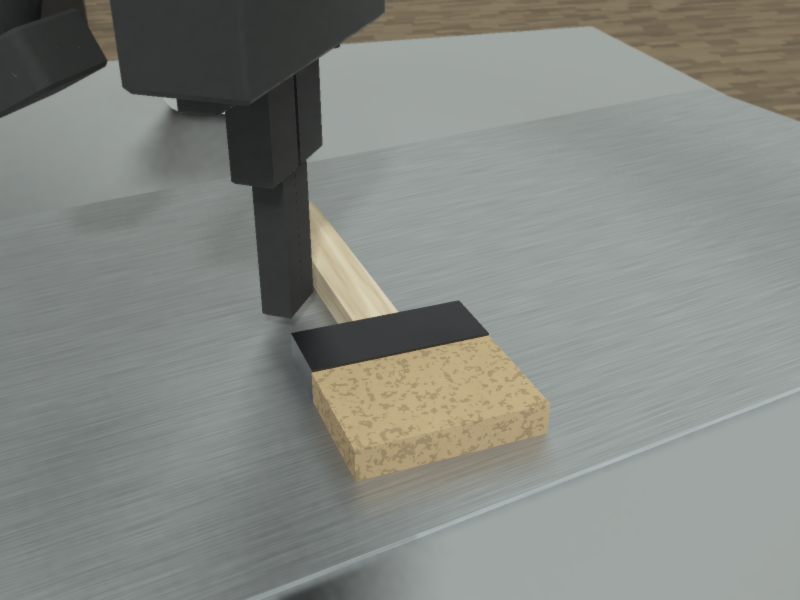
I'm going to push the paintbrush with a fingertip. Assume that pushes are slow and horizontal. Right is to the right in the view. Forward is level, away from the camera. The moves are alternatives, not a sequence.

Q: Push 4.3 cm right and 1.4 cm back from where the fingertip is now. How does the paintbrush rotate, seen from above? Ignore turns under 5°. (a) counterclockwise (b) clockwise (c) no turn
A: b

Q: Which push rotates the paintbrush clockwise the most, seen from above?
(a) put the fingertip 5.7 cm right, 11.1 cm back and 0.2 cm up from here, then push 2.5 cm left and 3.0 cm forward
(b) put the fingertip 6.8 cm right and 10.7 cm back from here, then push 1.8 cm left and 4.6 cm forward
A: (a)

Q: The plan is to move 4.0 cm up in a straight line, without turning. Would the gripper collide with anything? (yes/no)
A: no

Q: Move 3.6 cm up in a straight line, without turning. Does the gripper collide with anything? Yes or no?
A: No

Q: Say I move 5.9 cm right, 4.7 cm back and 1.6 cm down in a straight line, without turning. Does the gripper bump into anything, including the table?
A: Yes.

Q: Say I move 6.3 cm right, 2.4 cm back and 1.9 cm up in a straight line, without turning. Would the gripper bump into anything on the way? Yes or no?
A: Yes

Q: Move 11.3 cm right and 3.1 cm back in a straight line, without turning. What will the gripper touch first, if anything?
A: The paintbrush
